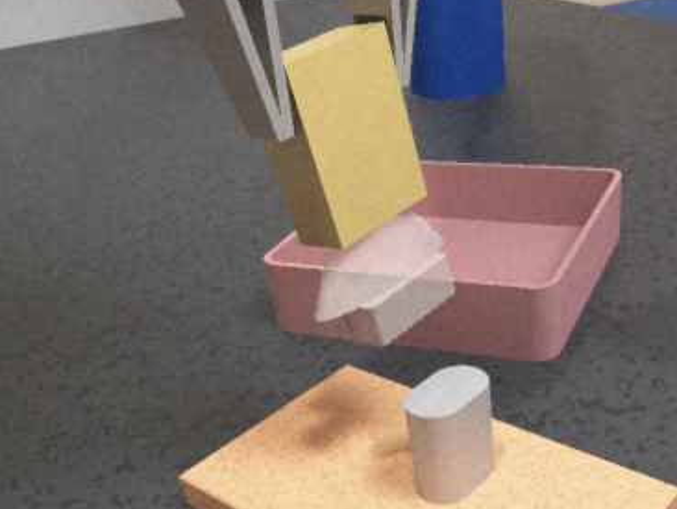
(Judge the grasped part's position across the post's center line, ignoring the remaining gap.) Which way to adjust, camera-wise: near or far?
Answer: Near.

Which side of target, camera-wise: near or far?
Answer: Far.

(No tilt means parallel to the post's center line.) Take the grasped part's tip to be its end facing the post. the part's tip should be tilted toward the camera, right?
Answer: no

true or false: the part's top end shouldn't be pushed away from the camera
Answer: true

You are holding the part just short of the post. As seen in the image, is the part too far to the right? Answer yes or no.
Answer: No

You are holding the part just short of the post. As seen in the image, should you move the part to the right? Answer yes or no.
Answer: Yes

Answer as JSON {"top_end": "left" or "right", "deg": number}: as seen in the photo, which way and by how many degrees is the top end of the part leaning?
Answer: {"top_end": "left", "deg": 8}
